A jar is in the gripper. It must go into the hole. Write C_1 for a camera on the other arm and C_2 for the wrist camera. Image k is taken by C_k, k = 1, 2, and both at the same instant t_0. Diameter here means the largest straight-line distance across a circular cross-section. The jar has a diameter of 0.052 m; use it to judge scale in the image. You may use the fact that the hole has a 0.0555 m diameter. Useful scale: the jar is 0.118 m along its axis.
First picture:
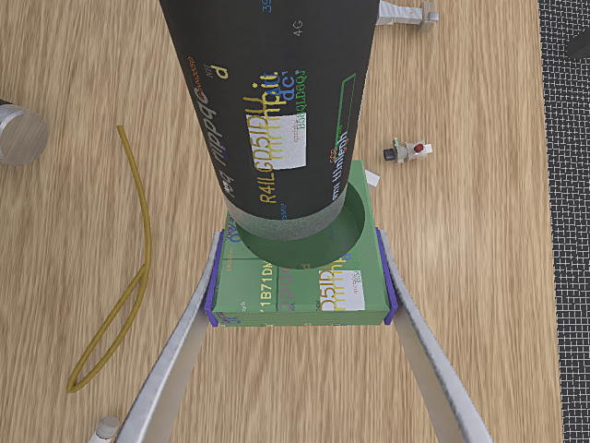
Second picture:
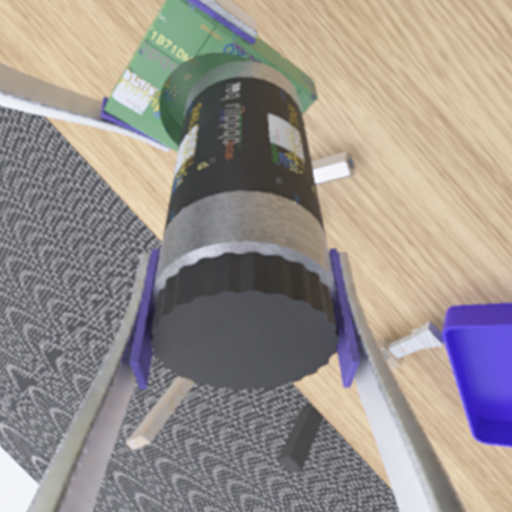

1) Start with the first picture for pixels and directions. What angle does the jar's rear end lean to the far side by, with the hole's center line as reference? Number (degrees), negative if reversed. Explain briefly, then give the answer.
Leading end at (285, 192)
50 mm back along its center line: (278, 87)
If it were straight, that would be at (278, 87)
The difference has a component of 0.0 px to the near side
At about 1.85 px/mm, that's 0.0 / 1.85 = 0.0 mm
Its rear end leans asin(0.0 / 50) = 0° that way
Answer: 0
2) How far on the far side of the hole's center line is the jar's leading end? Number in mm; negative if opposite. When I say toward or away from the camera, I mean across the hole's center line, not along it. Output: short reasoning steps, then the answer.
The first picture: leading end at (285, 192), hole at (299, 210)
The second picture: leading end at (243, 115), hole at (220, 112)
Let g be the gap along the axis, d the offset away from the first picture's camera, and s the offset to the right in the first picture
s ≈ -6.0 mm
In the first picture it looks 8.0 mm out along the axis: 0.6 g + 0.8 d + 0.03 s = 8.0
In the second picture it looks 10.6 mm across the axis (right is positive): 0.87 d - 0.49 s = 10.6
Solving: g = 1.9 mm, d = 8.8 mm
Answer: 8.8
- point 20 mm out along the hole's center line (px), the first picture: (299, 178)
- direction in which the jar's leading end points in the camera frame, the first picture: [0.01, 0.58, 0.82]
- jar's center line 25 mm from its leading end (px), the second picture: (243, 146)
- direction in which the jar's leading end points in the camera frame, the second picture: [0.00, -0.71, 0.71]
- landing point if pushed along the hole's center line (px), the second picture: (243, 113)
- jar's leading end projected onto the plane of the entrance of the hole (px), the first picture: (285, 195)
